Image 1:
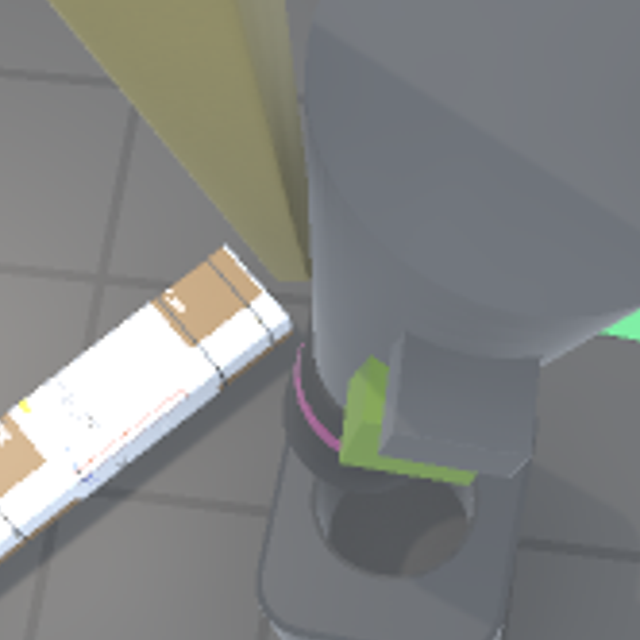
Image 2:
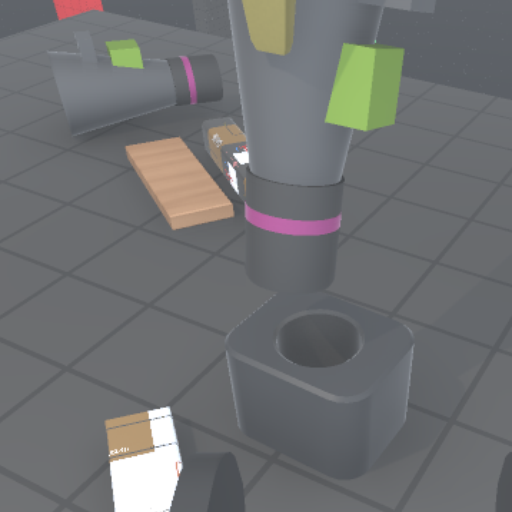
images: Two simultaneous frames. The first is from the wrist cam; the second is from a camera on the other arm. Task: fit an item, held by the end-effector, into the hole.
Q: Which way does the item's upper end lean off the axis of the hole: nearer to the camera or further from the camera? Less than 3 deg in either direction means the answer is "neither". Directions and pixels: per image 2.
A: further
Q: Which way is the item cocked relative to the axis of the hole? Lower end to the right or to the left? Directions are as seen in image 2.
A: left
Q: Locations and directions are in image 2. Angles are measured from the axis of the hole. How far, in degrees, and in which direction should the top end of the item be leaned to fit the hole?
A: 6° to the left
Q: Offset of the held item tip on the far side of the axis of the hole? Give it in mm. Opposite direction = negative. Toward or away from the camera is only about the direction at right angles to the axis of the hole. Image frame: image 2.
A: -1.0
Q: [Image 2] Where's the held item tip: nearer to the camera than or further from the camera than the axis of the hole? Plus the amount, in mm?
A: nearer, 1.0 mm
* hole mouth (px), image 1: [394, 498]
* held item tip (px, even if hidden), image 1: [362, 417]
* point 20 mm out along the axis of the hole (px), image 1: [390, 459]
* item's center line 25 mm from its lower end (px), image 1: [397, 353]
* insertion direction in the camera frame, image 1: [0.07, 0.23, 0.97]
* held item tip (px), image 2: [290, 276]
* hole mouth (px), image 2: [318, 337]
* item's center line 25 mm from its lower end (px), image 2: [295, 178]
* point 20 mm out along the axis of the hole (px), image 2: [317, 278]
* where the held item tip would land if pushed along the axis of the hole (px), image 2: [294, 340]
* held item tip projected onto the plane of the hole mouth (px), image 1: [370, 462]
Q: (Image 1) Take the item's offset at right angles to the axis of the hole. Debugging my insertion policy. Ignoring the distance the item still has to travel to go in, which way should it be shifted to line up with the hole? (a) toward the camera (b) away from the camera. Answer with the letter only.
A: a
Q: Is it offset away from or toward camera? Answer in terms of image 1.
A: Away
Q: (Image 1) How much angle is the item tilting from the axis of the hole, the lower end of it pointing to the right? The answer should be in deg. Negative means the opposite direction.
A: -13
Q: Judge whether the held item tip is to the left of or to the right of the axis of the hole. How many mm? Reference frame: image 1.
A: left, 3.1 mm
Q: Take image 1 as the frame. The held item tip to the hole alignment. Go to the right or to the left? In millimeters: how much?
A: right, 3.1 mm
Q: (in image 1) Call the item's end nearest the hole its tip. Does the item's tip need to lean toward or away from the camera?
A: It needs to lean toward the camera.
